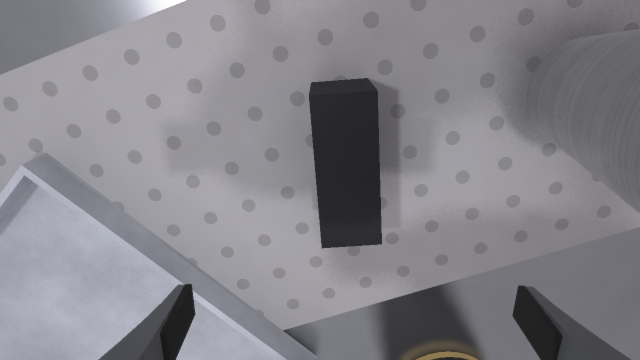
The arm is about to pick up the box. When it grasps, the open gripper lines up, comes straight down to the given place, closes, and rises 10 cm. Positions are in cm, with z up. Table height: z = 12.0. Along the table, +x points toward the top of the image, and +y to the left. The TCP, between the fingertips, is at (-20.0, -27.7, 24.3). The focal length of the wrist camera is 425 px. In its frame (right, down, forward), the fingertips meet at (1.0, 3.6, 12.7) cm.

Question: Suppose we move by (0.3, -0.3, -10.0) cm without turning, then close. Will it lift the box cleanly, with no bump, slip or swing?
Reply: Yes.
